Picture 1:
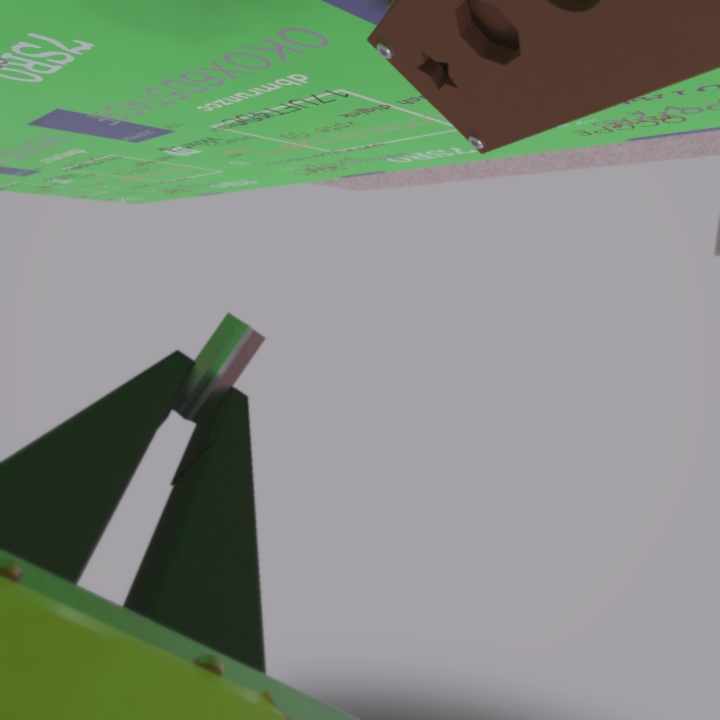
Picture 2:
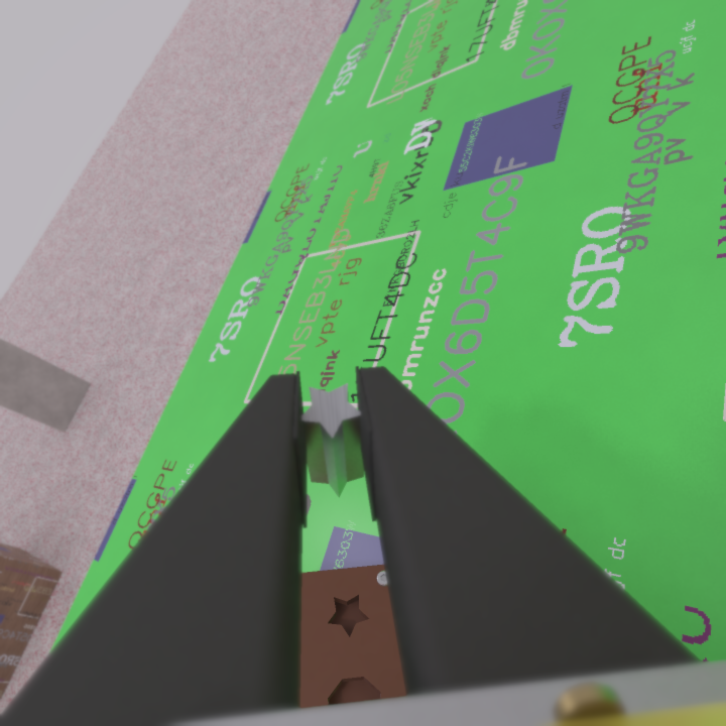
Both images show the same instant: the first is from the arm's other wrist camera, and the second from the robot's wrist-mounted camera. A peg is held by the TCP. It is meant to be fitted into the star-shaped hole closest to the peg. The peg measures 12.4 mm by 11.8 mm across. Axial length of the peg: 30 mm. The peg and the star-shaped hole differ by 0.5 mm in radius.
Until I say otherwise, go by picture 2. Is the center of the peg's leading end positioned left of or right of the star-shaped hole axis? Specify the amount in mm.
0.1 mm left
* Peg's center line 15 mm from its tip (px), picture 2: (333, 442)
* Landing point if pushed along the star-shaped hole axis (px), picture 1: (427, 79)
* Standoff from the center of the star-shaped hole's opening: 85.5 mm
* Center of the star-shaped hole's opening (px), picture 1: (436, 72)
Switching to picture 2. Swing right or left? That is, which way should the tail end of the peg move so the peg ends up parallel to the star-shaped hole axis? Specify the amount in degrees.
1° right
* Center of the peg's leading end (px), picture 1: (246, 325)
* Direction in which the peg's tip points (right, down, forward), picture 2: [0.01, 0.57, 0.82]
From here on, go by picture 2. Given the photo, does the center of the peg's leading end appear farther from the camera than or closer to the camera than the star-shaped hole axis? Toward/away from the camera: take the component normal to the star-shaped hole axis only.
Farther
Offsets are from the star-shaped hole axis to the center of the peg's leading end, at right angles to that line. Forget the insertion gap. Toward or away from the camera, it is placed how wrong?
Too far away from the camera
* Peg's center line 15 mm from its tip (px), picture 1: (214, 370)
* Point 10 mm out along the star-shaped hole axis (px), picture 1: (414, 101)
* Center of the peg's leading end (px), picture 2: (336, 471)
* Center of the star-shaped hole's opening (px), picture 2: (347, 613)
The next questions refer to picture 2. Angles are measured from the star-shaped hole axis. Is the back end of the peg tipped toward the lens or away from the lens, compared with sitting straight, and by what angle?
Toward the lens, 6°
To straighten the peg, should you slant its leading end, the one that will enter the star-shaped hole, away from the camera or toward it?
toward
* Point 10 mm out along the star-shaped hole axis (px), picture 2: (347, 604)
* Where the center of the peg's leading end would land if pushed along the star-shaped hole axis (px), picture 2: (346, 594)
